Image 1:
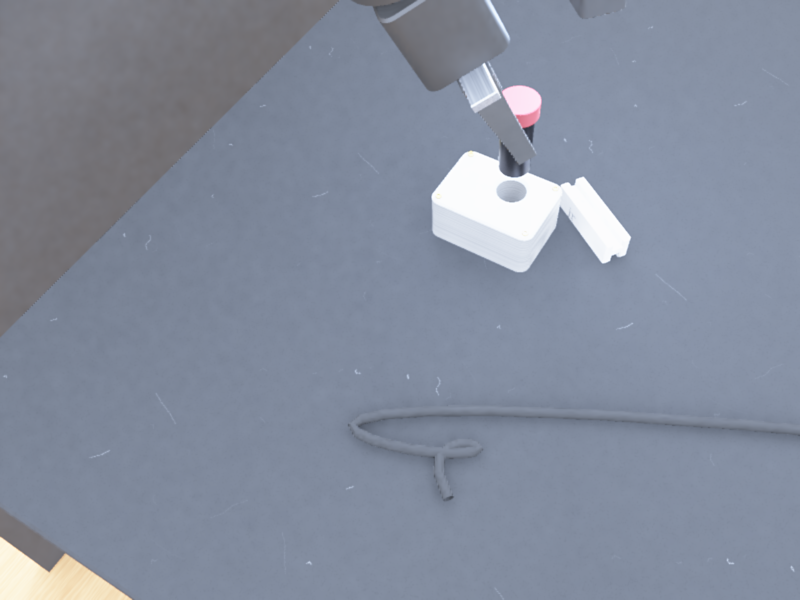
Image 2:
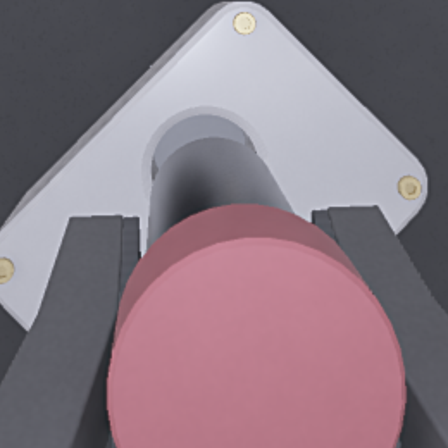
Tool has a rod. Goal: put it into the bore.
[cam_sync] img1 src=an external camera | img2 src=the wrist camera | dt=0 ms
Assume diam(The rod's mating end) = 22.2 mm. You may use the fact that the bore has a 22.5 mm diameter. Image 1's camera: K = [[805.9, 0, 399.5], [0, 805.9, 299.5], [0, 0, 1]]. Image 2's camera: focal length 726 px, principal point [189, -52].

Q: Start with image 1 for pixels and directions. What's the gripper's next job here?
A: It's lined up and straight, so guide it straight in.
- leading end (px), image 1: [514, 166]
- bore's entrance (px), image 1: [511, 189]
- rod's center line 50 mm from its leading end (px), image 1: [518, 111]
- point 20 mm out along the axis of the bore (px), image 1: [513, 169]
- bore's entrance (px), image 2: [205, 171]
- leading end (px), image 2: [214, 202]
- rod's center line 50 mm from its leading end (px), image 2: [245, 340]
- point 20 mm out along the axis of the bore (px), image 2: [212, 197]
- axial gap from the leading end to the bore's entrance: 23.4 mm
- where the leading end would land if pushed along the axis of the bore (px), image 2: [205, 171]
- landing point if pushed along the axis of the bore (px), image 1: [511, 189]
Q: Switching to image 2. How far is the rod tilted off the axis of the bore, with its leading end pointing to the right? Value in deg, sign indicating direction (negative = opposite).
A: 0
